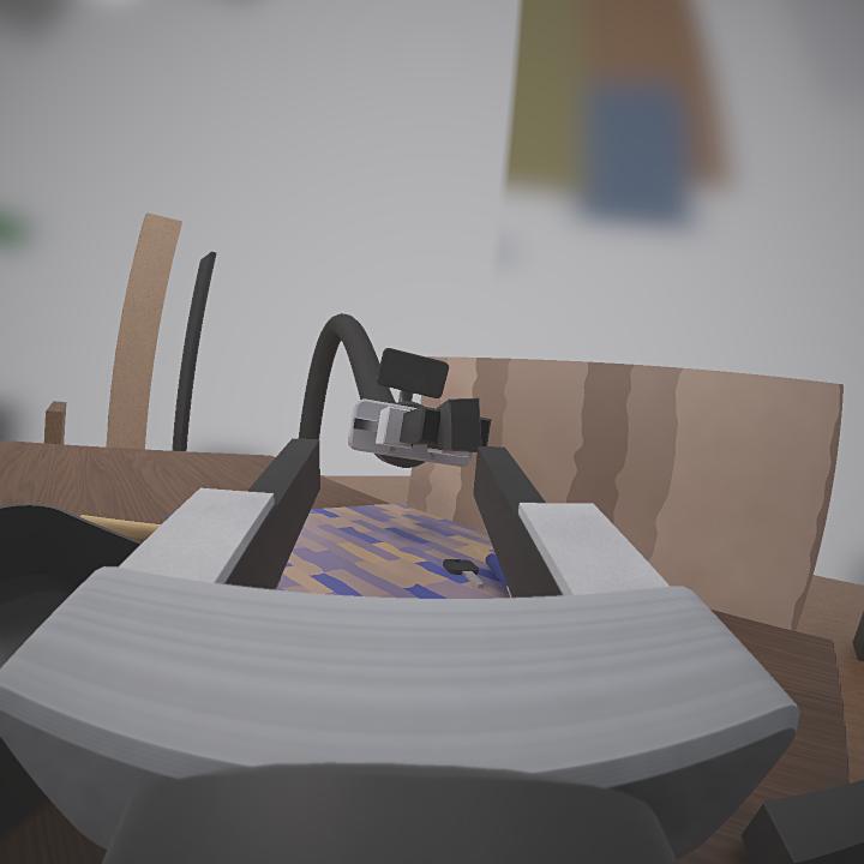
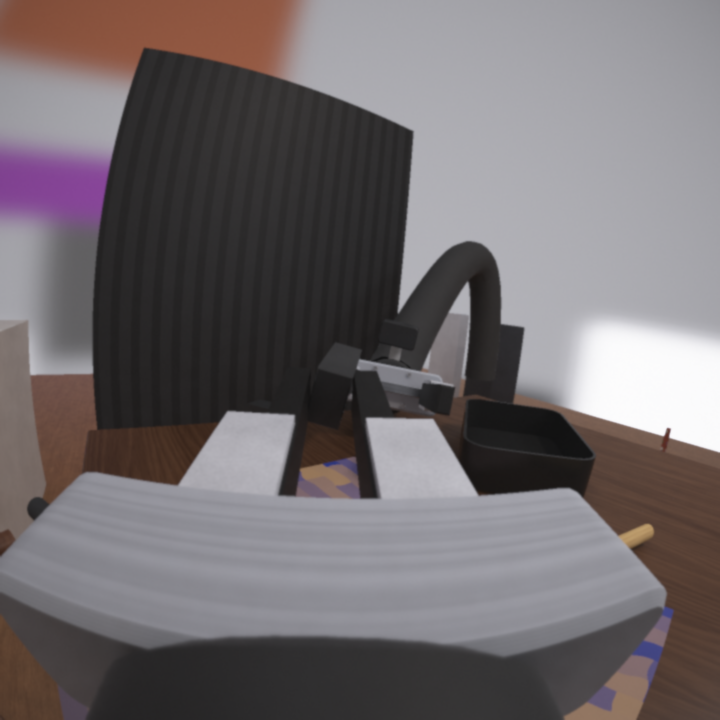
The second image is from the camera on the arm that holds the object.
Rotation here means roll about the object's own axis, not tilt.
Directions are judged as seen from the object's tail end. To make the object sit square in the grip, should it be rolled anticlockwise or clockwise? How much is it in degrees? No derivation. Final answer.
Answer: anticlockwise, 12 degrees
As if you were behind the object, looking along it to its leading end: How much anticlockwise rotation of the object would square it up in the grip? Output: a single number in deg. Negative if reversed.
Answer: 12
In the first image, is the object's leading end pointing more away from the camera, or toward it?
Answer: toward
